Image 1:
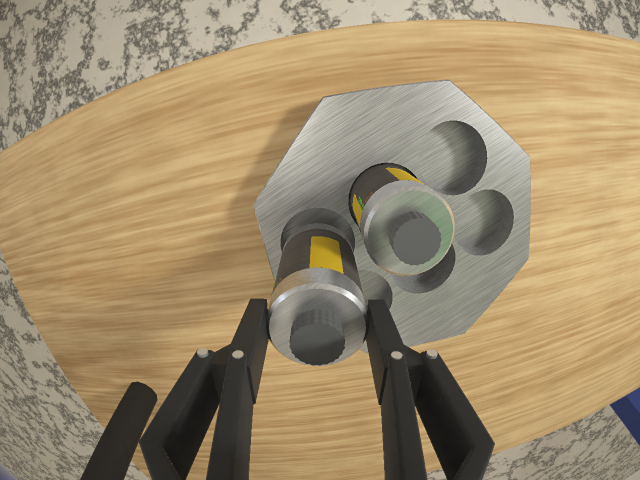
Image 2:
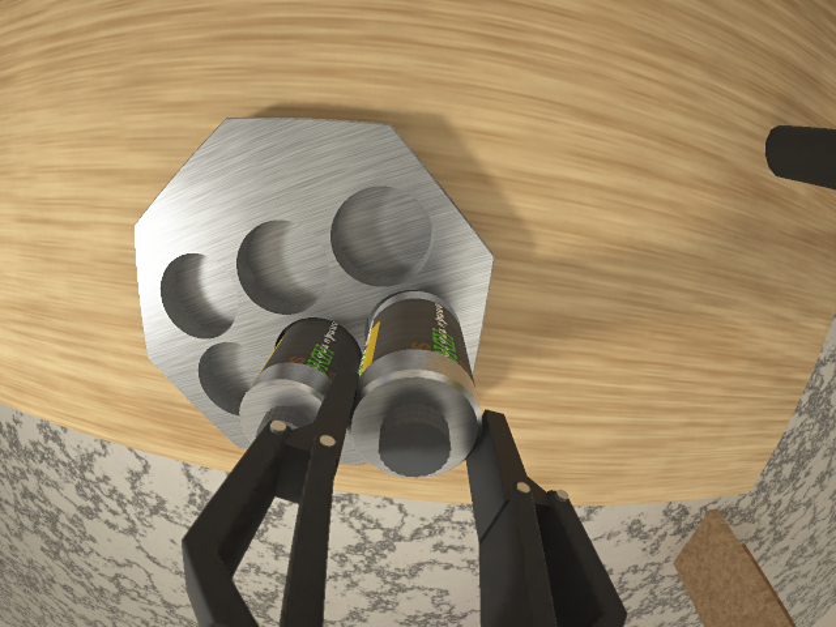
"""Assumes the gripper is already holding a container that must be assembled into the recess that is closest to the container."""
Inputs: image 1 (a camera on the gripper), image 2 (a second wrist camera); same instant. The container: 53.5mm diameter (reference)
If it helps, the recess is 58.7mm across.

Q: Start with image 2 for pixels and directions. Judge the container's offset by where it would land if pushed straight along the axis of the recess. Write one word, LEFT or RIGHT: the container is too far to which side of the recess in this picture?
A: RIGHT

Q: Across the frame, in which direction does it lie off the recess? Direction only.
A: right

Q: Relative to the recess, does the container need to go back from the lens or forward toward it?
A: Back from the lens, 5.6 mm.

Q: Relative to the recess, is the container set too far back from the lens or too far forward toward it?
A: Too far forward toward the lens, 5.6 mm.

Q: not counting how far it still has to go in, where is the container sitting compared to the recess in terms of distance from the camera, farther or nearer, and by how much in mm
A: nearer, 5.6 mm
